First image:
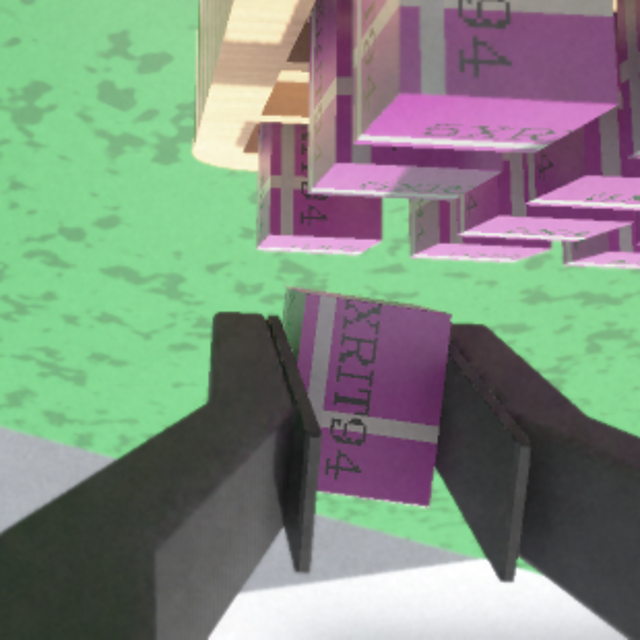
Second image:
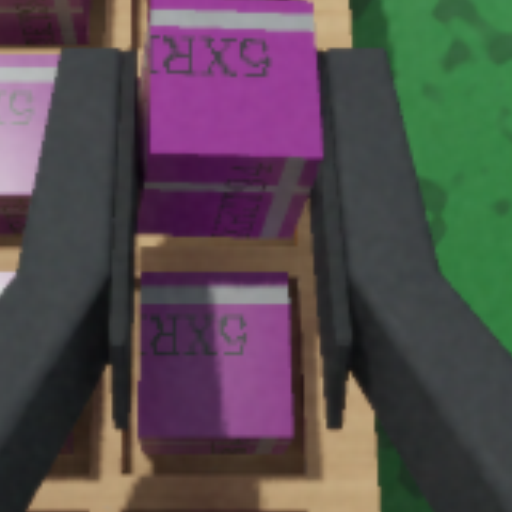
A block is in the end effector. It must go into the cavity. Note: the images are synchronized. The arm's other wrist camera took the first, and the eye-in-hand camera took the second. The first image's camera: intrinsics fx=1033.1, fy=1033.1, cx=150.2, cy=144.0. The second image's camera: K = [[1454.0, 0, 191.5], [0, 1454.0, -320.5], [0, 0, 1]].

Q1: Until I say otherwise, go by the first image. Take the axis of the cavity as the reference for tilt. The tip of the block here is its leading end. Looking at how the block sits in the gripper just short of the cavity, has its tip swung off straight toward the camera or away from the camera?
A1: Its tip has swung 6.9° toward the camera.
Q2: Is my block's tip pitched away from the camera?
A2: No.
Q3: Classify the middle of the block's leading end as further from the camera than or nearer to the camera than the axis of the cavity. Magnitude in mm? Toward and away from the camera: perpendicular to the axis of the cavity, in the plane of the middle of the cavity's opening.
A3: nearer, 6.7 mm
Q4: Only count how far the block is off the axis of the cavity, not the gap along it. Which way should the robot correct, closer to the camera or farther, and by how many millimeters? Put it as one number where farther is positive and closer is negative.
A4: +6.7 mm
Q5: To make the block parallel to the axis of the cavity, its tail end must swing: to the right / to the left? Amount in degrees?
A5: right, 6.8°
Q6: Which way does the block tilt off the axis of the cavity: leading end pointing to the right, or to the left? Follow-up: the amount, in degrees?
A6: right, 6.8°
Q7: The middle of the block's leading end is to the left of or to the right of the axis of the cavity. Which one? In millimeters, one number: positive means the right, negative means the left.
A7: 1.7
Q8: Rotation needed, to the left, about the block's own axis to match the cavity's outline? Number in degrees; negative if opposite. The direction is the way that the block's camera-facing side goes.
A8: 0.0
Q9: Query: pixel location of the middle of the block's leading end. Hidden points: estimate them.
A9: (363, 298)
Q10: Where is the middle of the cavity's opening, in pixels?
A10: (350, 98)
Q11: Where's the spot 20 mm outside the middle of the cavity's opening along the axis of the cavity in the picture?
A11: (349, 253)
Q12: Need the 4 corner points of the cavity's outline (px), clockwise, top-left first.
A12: (281, 70), (454, 79), (408, 122), (260, 115)
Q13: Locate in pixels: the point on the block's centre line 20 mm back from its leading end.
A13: (342, 473)
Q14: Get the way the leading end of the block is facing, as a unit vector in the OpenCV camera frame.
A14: [0.14, -0.99, 0.09]
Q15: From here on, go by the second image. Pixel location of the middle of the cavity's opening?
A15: (211, 158)
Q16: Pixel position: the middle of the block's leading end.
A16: (212, 161)
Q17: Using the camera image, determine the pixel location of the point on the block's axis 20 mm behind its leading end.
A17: (234, 76)
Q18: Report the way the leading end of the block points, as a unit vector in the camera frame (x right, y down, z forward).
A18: [-0.09, 0.65, 0.75]
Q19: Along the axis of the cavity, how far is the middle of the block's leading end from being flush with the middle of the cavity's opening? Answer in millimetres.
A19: 26.1 mm
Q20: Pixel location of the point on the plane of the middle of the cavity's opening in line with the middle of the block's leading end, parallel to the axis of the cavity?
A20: (210, 217)
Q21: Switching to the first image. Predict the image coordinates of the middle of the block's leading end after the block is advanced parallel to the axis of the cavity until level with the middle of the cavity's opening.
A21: (363, 83)
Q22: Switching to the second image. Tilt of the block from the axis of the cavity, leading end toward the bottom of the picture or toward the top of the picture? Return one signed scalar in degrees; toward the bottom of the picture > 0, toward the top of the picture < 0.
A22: 8.2
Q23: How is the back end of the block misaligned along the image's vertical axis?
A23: Tilted up
